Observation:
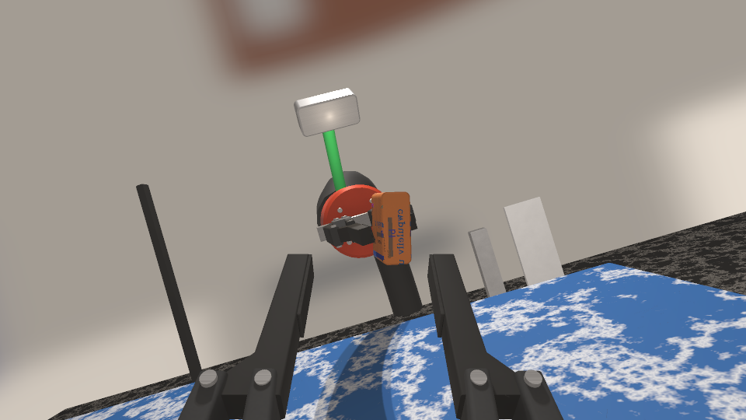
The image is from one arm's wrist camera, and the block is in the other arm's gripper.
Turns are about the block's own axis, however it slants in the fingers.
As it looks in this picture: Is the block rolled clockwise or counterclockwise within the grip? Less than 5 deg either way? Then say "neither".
Clockwise
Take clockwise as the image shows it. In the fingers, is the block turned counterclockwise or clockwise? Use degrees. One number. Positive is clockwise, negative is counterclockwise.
15
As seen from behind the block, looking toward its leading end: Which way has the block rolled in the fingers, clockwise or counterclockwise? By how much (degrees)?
Counterclockwise, 15 deg
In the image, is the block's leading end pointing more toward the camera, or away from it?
Toward
